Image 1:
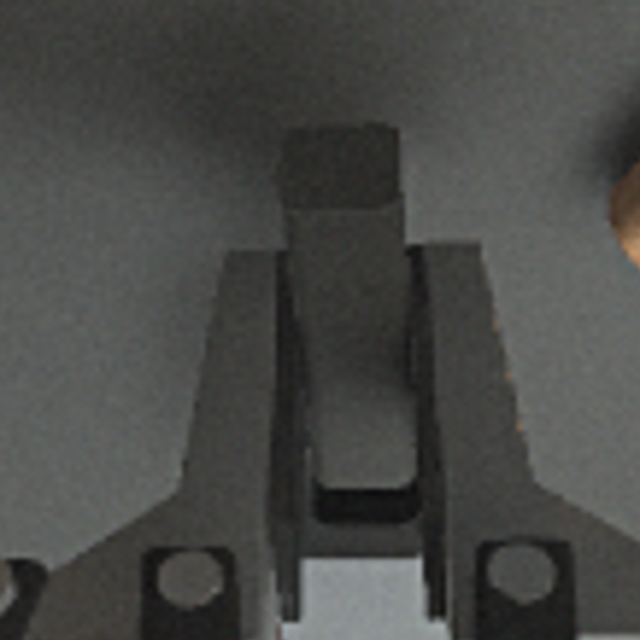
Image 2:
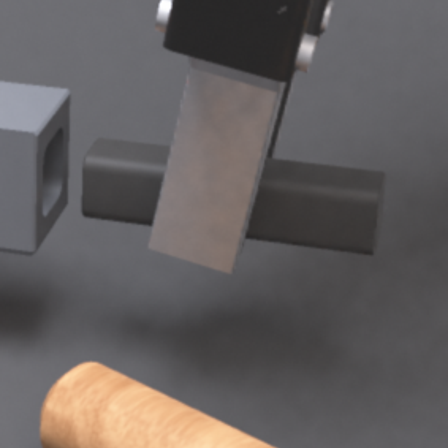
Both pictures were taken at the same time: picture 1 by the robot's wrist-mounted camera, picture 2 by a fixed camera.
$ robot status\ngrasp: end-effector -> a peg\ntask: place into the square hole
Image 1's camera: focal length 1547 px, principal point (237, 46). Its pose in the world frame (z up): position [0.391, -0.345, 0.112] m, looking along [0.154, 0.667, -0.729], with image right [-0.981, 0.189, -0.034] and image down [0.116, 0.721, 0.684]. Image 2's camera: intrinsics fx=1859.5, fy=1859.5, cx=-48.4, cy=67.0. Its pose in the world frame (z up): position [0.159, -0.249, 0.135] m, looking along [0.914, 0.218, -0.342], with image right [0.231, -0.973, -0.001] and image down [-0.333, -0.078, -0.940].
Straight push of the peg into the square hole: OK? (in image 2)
Yes. It's lined up and straight, so push it straight in.
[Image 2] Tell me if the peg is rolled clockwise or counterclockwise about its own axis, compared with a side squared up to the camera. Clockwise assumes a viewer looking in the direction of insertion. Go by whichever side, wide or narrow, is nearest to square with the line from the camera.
counterclockwise
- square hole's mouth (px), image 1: (364, 476)
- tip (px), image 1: (364, 445)
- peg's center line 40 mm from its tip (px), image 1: (341, 179)
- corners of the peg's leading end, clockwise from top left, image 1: (314, 404), (412, 402), (417, 488), (315, 491)
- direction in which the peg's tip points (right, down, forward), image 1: [0.10, 0.73, 0.68]
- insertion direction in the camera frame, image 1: [0.10, 0.73, 0.68]
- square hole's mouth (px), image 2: (53, 171)
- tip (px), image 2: (90, 177)
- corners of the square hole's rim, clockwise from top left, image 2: (63, 122), (62, 191), (42, 221), (43, 149)
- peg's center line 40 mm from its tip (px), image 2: (368, 212)
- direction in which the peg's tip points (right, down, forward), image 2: [-0.95, -0.11, 0.30]
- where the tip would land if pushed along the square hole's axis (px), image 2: (52, 172)
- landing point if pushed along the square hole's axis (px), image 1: (367, 476)
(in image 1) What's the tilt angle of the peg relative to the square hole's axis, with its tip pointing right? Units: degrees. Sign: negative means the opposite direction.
0
